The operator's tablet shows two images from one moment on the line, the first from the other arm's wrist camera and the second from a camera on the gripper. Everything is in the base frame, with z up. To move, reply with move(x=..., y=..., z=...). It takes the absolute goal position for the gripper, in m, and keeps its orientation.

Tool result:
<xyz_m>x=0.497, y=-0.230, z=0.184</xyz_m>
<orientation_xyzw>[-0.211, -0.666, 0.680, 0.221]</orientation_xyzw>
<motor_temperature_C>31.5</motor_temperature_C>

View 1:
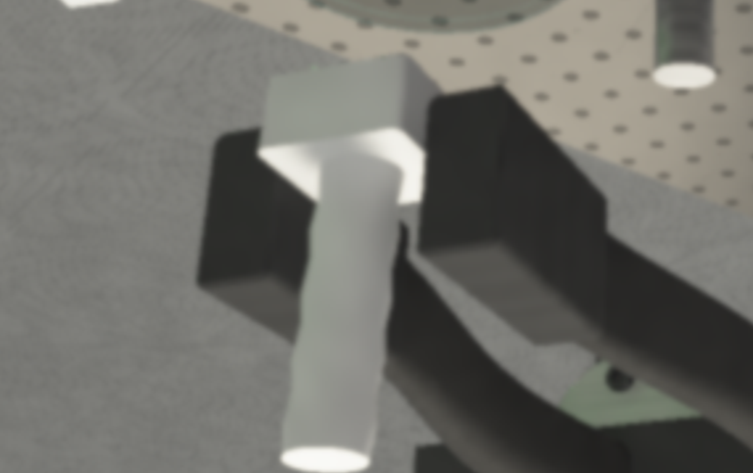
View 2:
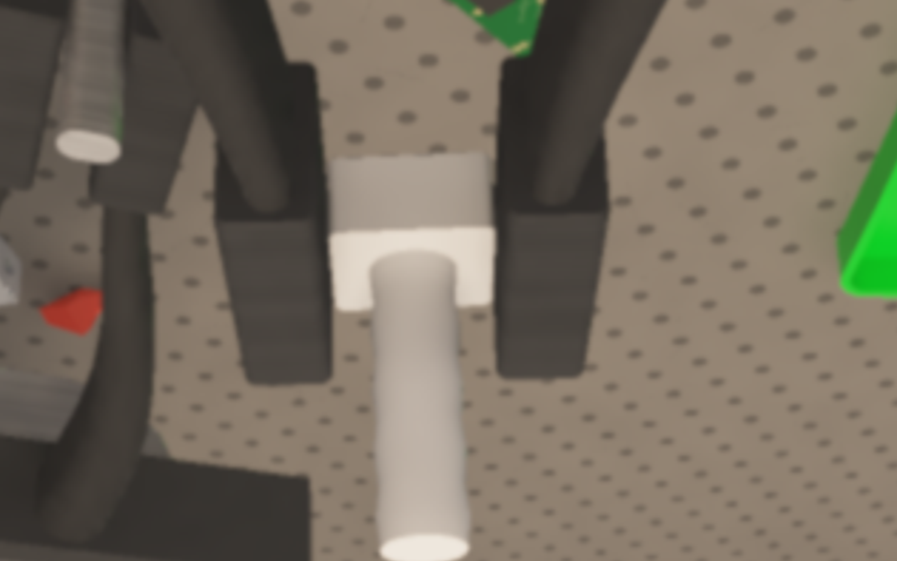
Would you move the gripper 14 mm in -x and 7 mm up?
move(x=0.483, y=-0.230, z=0.191)
